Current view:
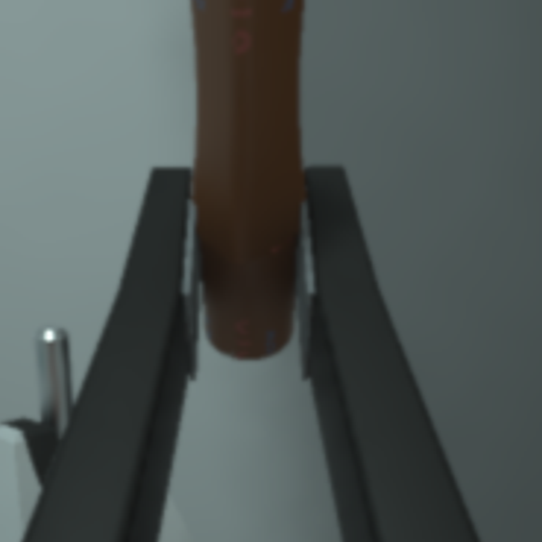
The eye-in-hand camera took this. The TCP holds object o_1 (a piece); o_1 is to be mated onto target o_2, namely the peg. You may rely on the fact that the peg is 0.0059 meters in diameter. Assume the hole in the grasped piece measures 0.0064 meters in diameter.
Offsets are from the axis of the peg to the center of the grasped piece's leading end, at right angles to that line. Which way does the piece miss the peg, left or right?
right
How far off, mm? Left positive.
-30.1 mm
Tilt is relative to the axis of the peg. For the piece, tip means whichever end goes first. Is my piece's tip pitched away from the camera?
Yes.
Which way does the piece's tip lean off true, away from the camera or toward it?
Away
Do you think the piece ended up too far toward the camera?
Yes
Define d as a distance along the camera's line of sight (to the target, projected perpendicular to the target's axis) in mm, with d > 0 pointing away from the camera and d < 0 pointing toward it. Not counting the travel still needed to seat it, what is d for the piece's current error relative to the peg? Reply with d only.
-16.9
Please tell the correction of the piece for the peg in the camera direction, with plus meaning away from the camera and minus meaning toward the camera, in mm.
+16.9 mm
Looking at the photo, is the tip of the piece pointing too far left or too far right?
It's pointing too far right.
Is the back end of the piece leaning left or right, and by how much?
Left, 3°
